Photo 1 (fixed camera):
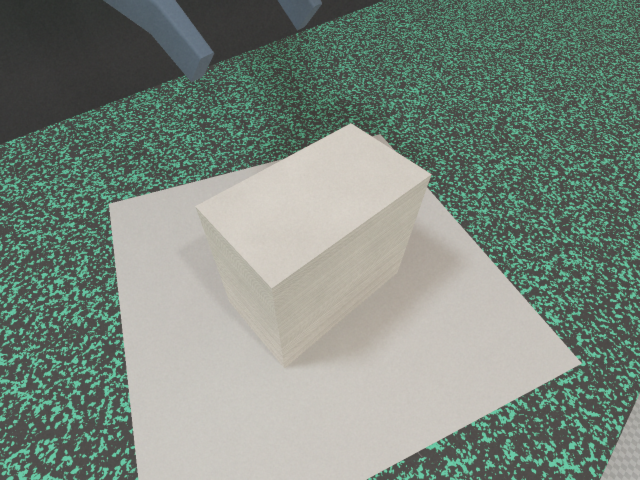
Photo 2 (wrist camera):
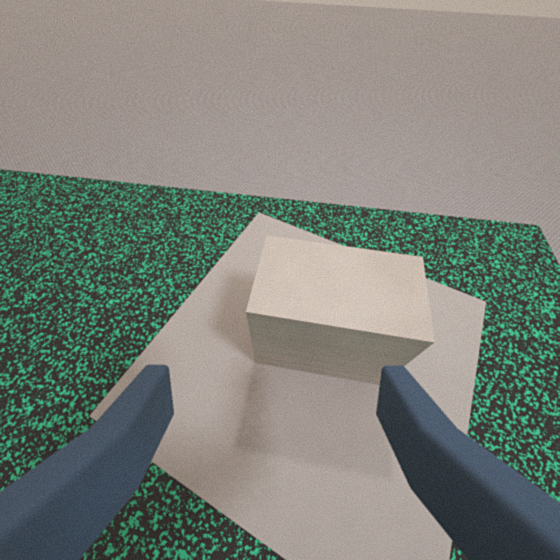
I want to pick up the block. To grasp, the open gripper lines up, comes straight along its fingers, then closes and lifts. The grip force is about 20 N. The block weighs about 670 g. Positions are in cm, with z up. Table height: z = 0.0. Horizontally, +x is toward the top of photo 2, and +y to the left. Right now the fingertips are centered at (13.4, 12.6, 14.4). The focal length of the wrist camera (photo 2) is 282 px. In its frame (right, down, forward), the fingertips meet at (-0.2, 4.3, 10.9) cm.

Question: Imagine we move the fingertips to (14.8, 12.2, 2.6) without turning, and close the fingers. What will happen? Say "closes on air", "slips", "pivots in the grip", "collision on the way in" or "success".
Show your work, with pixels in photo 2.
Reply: Open fingertips: (228, 406) and (333, 406)
Their height above the table: 2.6 cm
Way in: clear.
Between the pads: nothing. They close 3.1 cm short of it.
Answer: closes on air

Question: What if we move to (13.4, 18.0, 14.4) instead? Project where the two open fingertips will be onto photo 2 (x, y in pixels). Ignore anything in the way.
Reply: (30, 390) and (240, 391)

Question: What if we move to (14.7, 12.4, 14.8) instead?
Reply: (180, 352) and (380, 353)
